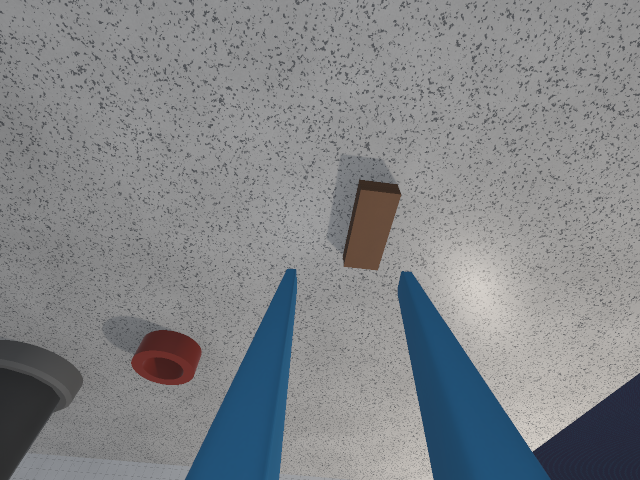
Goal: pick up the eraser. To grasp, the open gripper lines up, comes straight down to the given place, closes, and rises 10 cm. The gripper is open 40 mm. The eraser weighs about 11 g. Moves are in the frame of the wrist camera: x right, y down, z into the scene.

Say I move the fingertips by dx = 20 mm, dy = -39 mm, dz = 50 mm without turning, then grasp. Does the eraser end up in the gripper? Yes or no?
Yes

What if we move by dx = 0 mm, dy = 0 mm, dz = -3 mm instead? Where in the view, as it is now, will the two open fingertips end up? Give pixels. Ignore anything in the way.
[296, 279] and [400, 281]

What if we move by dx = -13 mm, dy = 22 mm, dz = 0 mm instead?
[263, 334] and [365, 336]

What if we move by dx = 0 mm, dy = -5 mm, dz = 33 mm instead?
[301, 259] and [382, 261]

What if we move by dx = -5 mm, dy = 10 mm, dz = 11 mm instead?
[285, 299] and [379, 302]

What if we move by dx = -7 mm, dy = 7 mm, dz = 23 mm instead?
[284, 288] and [371, 290]

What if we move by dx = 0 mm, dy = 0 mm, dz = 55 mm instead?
[303, 266] and [375, 268]

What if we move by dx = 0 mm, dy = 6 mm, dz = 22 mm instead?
[300, 285] and [387, 287]

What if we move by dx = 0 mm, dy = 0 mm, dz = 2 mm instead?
[297, 277] and [397, 280]
